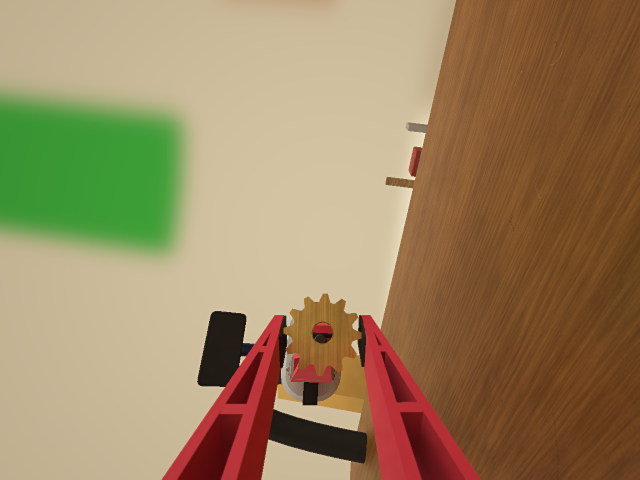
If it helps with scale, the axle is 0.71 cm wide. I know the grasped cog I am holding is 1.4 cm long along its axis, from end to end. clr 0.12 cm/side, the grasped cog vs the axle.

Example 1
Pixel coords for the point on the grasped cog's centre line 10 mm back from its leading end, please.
x=322, y=333

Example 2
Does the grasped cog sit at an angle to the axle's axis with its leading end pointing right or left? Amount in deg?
right, 3°

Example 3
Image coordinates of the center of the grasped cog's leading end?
x=322, y=333

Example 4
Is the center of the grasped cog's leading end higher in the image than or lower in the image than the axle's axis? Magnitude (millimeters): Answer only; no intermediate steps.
higher, 1.6 mm

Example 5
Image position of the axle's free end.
x=320, y=340

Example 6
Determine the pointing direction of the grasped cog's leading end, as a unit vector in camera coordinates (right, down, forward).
[-0.03, 0.31, 0.95]

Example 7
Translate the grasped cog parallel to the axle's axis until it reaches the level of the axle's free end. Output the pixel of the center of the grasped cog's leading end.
x=319, y=337

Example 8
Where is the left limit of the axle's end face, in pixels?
x=315, y=340
